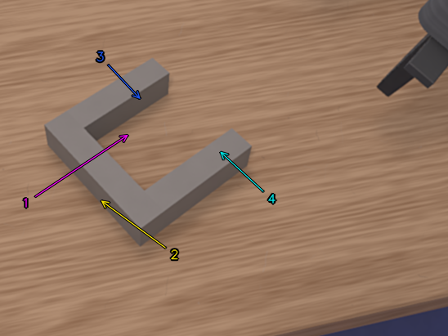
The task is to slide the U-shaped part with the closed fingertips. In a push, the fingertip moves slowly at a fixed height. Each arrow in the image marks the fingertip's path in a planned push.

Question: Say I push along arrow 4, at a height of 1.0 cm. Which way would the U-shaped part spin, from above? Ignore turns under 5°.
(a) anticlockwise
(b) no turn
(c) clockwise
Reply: a
